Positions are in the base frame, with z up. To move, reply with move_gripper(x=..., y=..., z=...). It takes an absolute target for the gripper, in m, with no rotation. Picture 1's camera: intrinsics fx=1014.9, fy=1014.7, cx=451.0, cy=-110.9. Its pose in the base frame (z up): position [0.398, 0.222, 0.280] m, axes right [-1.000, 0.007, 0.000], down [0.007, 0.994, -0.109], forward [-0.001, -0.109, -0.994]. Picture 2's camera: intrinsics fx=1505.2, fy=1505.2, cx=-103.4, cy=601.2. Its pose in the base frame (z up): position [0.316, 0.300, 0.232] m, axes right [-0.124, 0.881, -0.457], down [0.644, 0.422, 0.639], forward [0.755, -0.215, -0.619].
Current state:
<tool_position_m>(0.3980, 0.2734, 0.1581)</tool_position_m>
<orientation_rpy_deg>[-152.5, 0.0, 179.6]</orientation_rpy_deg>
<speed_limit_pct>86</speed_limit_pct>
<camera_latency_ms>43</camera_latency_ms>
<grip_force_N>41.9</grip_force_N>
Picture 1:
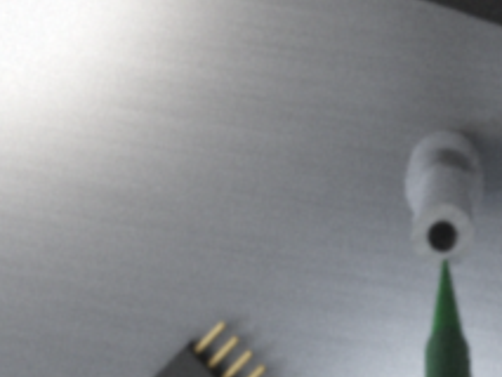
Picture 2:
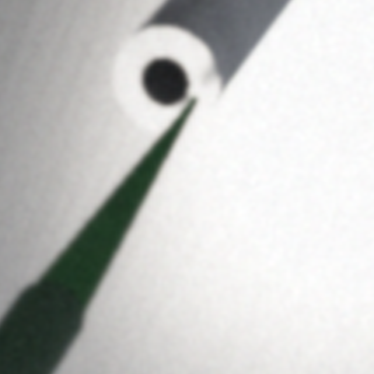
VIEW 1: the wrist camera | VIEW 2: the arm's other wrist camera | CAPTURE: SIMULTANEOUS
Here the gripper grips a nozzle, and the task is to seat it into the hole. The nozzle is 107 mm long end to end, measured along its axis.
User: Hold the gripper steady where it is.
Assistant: move_gripper(x=0.3980, y=0.2734, z=0.1581)
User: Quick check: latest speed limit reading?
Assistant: 86%
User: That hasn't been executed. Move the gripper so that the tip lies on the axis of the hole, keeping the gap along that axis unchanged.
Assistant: move_gripper(x=0.3985, y=0.2693, z=0.1581)
